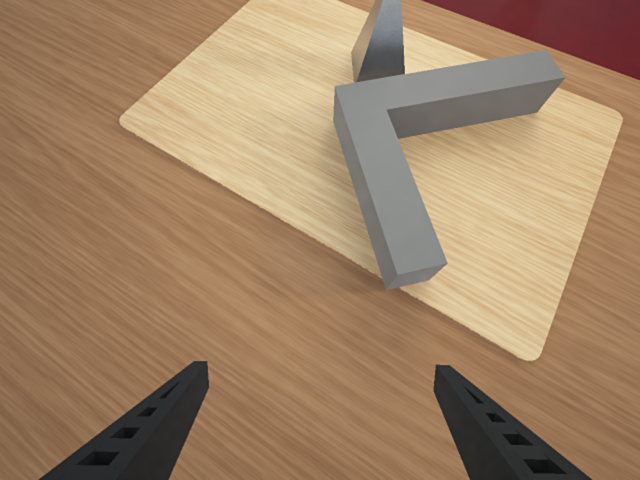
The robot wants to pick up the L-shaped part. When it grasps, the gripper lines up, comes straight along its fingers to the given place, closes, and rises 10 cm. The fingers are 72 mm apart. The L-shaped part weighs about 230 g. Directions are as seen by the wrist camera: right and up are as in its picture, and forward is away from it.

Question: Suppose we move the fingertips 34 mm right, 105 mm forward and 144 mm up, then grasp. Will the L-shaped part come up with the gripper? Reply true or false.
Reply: false

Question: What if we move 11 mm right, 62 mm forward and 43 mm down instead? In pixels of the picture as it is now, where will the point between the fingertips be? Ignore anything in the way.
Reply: (341, 409)
